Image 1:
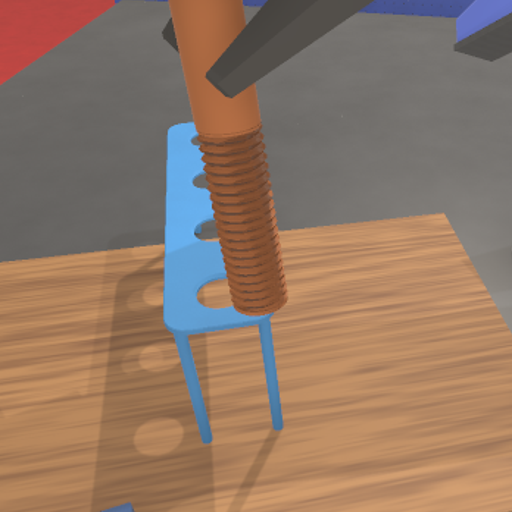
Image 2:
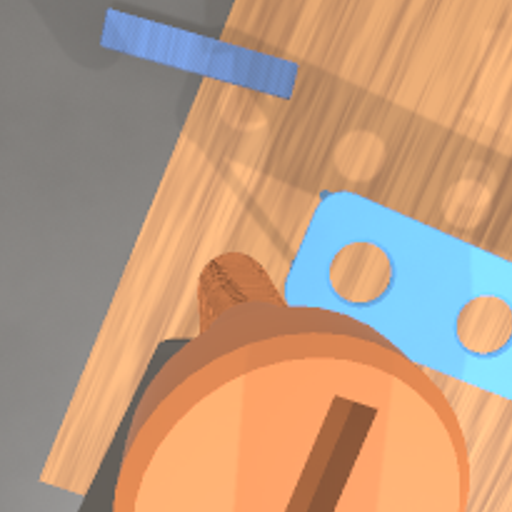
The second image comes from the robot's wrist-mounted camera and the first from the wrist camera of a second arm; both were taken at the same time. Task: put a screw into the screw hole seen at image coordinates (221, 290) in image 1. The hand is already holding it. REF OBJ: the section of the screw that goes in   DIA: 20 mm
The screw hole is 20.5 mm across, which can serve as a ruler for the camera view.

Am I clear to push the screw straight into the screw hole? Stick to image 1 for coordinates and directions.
Not yet. Swing the screw's tail end 9° nearer to the camera, pivoting on its tip. Shift the screw 13.9 mm to the left and 36.4 mm further from the camera. Then guide it straight in.
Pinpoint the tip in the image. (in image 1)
(260, 301)
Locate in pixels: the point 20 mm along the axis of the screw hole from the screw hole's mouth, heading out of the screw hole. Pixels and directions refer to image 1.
(213, 251)
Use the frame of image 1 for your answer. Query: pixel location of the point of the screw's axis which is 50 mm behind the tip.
(236, 168)
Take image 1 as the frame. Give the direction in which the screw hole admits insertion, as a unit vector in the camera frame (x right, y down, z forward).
[-0.03, 0.77, 0.64]
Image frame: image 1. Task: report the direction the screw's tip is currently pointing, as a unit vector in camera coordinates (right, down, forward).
[0.04, 0.85, 0.53]
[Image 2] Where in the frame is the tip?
(233, 285)
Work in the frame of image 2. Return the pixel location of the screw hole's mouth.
(361, 273)
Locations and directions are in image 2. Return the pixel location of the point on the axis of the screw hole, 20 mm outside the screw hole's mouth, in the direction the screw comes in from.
(368, 284)
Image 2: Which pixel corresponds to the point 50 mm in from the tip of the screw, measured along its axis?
(248, 331)
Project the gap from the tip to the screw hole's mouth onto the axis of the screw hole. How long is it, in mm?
21.6 mm
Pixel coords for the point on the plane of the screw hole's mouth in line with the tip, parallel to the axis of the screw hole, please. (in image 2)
(239, 273)
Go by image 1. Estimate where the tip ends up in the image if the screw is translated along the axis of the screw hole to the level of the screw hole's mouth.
(266, 344)
